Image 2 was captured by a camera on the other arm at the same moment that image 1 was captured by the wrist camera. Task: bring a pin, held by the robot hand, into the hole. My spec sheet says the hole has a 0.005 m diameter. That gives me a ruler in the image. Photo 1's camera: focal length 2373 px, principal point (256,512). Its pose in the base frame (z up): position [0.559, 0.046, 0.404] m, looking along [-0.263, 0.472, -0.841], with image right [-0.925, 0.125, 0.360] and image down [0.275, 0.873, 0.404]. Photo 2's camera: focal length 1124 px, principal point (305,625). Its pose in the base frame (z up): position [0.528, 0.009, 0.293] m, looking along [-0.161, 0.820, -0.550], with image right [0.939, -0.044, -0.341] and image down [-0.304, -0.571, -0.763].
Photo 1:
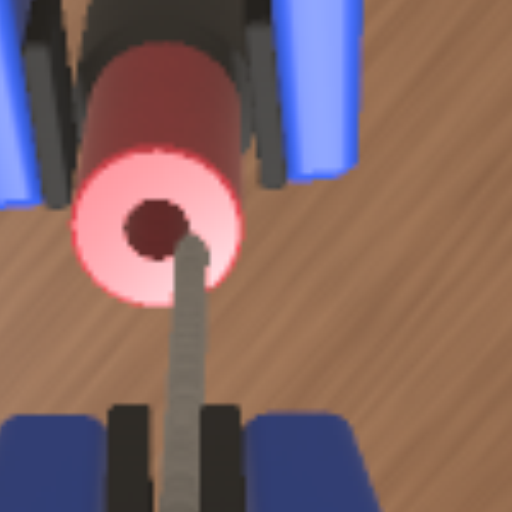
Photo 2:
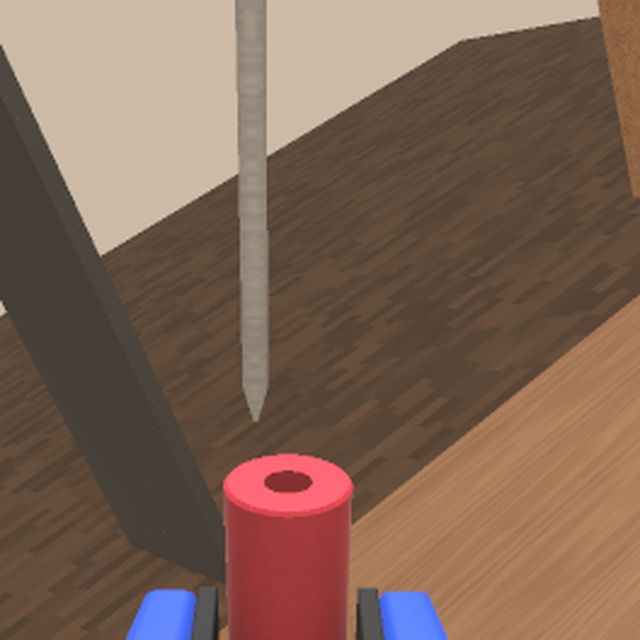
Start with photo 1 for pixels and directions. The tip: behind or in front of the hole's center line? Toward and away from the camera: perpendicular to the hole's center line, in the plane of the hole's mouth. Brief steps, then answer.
Photo 1: tip at (193,233), hole at (156,229)
Photo 2: tip at (255,421), hole at (288,481)
Let g be the gap along the axis, d the offset away from photo 1's camera, and s the offset to the right in photo 1
s ≈ 2.7 mm
In photo 1 it looks 0.1 mm out along the axis: 0.37 g + 0.93 d - 0.02 s = 0.1
In photo 2 it looks 5.7 mm out along the axis: 0.89 g + 0.46 d + 0.07 s = 5.7
Solving: g = 7.7 mm, d = -2.9 mm
Final answer: In front
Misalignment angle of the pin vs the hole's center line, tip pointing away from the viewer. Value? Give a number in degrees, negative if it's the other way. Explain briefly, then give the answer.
Tip at (193,233)
30 mm back along its center line: (184,409)
If it were straight, that would be at (187,416)
The difference has a component of 7.5 px toward the viewer
At about 14.82 px/mm, that's 7.5 / 14.82 = 0.5 mm
Its rear end leans asin(0.5 / 30) = 1° that way, so its tip points away from the viewer
Final answer: 1
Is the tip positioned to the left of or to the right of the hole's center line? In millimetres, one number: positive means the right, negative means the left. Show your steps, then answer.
Tip at (193,233), hole at (156,229)
Gap along the axis ≈ 7.7 mm
Pushed straight in, it lands at (194,195)
Its miss has a component of 35.7 px to the right
Scale that way ≈ 13.34 px/mm
Offset = 35.7 / 13.34 = 2.7 mm
Final answer: 2.7
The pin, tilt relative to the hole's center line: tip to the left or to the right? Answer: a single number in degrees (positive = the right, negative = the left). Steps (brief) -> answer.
Tip at (193,233)
30 mm back along its center line: (184,409)
If it were straight, that would be at (187,416)
The difference has a component of 2.7 px to the left
At about 16.48 px/mm, that's 2.7 / 16.48 = 0.2 mm
Its rear end leans asin(0.2 / 30) = 0° that way
Final answer: 0
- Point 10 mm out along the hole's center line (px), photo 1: (153,281)
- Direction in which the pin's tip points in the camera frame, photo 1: [-0.01, -0.46, 0.89]
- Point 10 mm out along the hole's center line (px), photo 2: (288,388)
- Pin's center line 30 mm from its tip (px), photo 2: (251,76)
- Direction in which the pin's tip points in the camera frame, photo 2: [-0.01, 0.81, 0.59]
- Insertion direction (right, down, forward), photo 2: [-0.01, 0.82, 0.57]
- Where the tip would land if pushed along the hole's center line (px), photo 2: (256,493)
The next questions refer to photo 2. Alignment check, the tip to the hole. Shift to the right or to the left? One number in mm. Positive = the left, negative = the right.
-3.1
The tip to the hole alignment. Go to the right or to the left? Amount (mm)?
Right, 3.1 mm
